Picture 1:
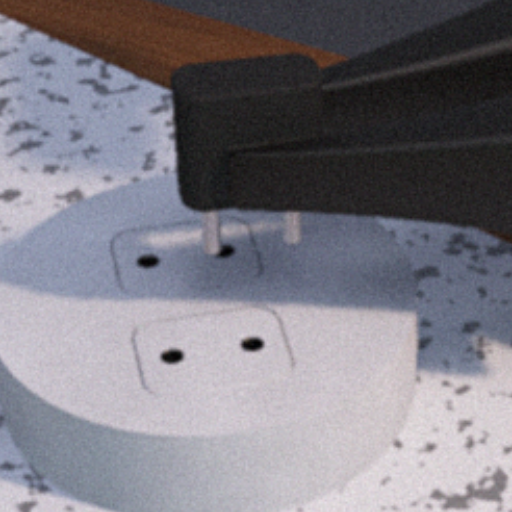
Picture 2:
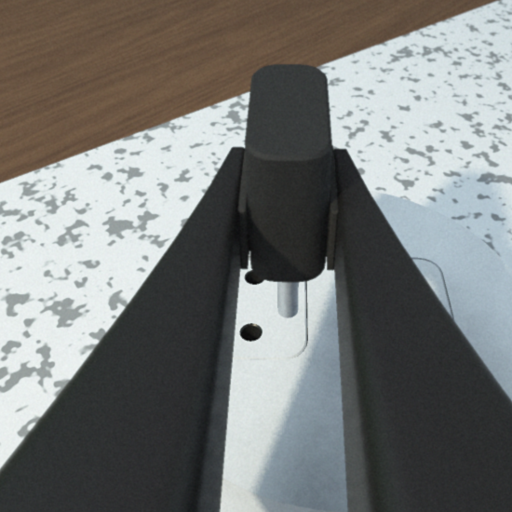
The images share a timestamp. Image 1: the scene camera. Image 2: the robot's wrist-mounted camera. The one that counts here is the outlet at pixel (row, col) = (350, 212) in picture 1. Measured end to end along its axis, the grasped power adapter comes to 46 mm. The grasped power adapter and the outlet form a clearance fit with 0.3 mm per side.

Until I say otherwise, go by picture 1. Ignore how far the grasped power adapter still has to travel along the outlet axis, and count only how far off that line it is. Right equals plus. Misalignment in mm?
10.8 mm
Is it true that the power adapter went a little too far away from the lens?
Yes
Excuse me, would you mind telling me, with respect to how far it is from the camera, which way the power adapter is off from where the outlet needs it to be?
Too far from the camera
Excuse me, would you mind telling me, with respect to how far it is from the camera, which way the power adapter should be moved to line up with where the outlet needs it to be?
Nearer the camera
